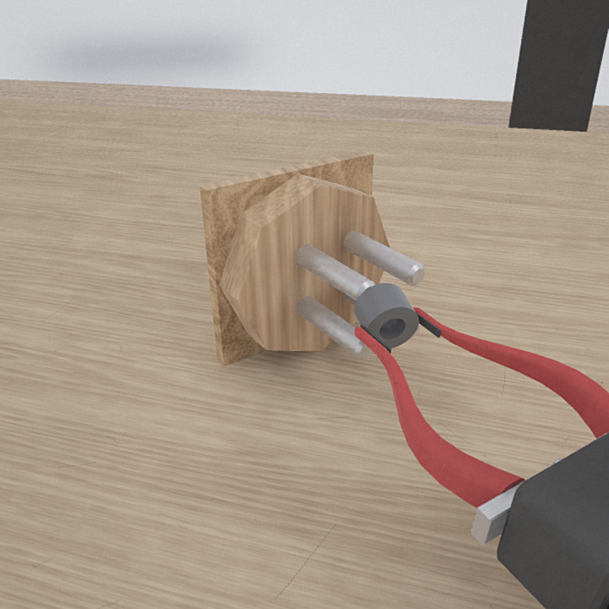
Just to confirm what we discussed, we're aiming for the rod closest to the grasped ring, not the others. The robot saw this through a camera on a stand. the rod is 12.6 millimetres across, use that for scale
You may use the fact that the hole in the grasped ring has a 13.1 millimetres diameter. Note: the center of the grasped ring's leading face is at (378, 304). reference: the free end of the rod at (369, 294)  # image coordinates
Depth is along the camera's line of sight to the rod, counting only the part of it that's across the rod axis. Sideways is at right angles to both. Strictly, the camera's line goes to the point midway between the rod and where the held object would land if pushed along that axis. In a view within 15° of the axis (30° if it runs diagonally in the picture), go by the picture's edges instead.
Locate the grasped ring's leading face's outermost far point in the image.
(394, 314)
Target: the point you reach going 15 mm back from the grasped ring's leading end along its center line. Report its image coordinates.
(389, 324)
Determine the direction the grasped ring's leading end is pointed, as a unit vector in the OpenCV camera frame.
[-0.26, -0.63, 0.73]
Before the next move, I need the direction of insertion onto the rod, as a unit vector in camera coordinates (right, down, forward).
[-0.56, -0.40, 0.72]
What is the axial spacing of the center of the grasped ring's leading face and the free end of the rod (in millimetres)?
9.4 mm
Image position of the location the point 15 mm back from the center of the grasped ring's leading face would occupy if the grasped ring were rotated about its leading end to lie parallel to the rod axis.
(399, 316)
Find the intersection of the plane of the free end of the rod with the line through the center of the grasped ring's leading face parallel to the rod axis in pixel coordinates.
(366, 296)
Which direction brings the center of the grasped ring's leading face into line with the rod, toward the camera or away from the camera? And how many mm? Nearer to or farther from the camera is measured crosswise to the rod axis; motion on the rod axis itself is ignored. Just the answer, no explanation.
away, 0.7 mm
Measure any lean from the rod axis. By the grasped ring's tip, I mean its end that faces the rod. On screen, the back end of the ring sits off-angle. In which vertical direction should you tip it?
Up
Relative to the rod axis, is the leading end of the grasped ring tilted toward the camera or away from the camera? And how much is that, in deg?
away, 7 degrees
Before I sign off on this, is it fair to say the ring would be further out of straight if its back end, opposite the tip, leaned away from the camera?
No
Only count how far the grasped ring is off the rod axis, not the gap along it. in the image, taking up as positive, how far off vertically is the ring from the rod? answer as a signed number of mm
-1.7 mm
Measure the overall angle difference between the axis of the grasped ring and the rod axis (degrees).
22 degrees
